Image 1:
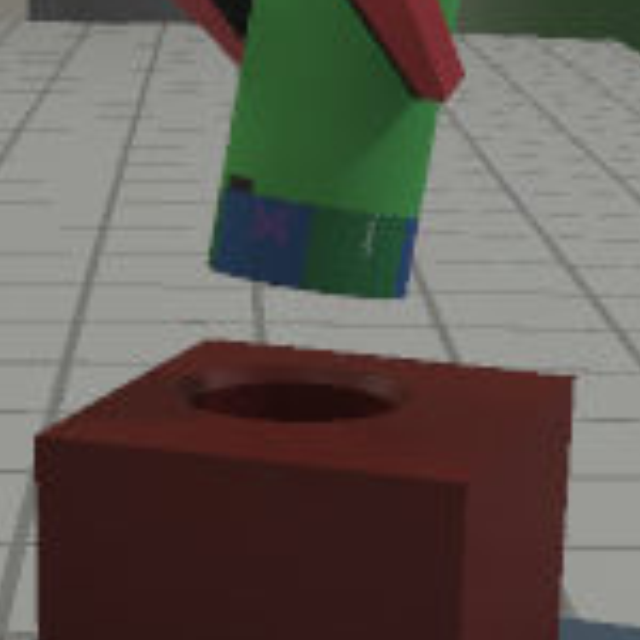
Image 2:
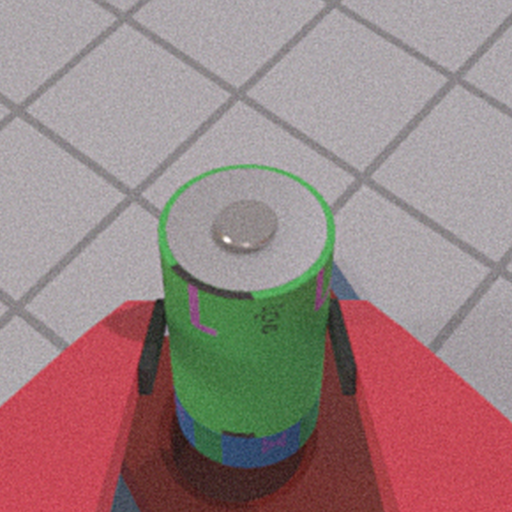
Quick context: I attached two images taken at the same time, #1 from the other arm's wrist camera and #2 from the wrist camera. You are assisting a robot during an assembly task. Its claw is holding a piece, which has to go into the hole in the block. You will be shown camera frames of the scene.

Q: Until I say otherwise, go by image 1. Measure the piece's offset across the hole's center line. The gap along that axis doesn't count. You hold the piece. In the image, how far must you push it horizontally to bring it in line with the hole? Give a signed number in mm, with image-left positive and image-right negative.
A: +1.1 mm
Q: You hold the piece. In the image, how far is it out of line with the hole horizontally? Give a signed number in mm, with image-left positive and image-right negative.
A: -1.1 mm
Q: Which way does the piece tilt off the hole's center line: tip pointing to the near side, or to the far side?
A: Near side
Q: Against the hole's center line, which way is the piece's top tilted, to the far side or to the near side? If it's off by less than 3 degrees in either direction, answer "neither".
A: Far side
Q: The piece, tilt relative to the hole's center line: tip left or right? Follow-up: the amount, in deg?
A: 7 degrees left
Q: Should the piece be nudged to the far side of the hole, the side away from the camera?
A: Yes
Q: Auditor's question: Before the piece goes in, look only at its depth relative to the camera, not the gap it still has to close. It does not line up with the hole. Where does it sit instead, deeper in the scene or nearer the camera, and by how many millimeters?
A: Nearer the camera, 1.6 mm
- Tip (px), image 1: [306, 283]
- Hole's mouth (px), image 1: [293, 391]
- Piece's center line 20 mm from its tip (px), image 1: [332, 130]
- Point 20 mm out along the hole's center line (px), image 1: [299, 240]
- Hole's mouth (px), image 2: [237, 431]
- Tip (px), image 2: [247, 405]
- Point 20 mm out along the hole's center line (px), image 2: [237, 393]
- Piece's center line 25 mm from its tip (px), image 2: [247, 326]
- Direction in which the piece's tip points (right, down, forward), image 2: [0.00, 0.60, 0.80]
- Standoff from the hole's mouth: 1.47 cm
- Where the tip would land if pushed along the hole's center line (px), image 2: [247, 432]
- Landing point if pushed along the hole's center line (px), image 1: [301, 394]
